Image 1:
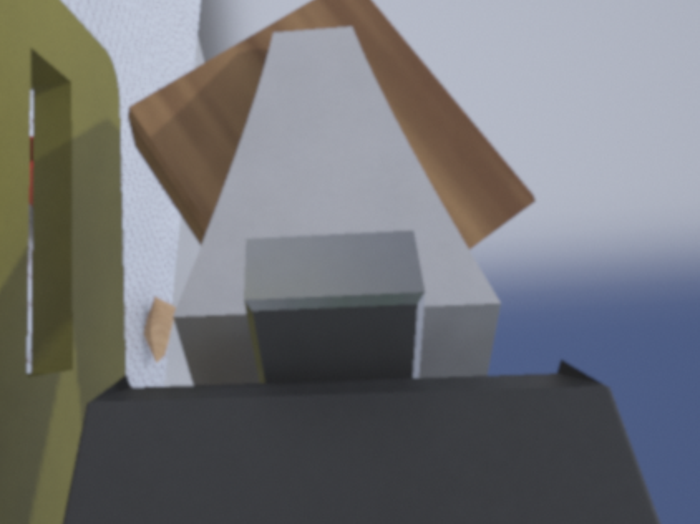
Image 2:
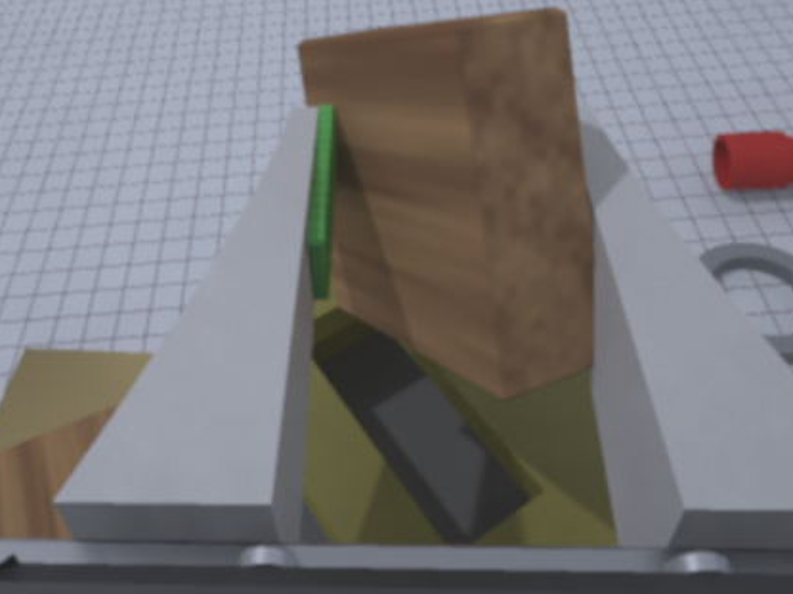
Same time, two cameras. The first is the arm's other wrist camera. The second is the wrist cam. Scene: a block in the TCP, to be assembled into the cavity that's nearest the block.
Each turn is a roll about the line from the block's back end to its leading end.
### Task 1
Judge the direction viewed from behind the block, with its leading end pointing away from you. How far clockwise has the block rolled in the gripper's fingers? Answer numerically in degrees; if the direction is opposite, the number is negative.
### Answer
-29

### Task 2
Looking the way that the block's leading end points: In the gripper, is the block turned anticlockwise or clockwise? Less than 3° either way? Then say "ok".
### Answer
anticlockwise

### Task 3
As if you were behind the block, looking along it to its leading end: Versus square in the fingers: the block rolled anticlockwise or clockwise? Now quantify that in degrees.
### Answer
29° anticlockwise
